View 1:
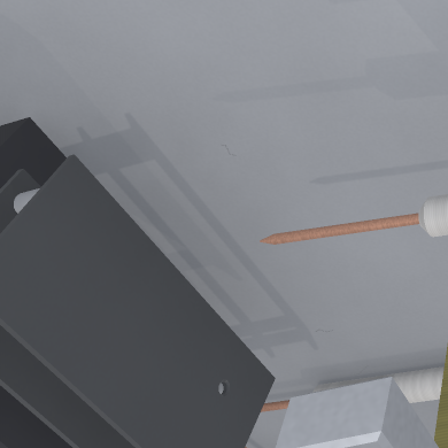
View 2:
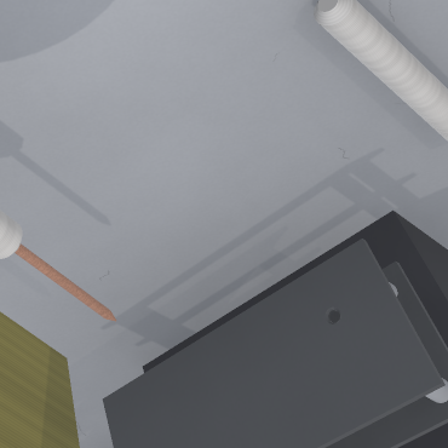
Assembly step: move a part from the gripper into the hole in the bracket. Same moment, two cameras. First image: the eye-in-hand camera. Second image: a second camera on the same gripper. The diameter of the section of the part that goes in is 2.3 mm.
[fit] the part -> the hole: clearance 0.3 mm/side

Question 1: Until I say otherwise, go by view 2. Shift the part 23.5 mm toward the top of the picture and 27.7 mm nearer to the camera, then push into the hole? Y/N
No. Tilt the part's back end 7 degrees toward the bottom of the picture and 3 degrees further from the camera, pivoting on its tip. Then make that move, and slide it straight in.
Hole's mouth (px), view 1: (224, 387)
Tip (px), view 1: (260, 241)
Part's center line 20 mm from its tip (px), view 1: (345, 229)
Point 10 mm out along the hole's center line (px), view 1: (258, 381)
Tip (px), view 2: (115, 320)
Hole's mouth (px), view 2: (333, 315)
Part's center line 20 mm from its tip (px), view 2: (63, 281)
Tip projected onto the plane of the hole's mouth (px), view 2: (198, 361)
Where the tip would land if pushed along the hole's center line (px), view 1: (149, 266)
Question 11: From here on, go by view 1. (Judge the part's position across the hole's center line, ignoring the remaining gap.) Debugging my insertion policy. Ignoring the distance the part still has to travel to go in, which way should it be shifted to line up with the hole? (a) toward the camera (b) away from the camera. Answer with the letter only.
b
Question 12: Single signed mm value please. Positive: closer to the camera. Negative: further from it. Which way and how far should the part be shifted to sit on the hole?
-20.3
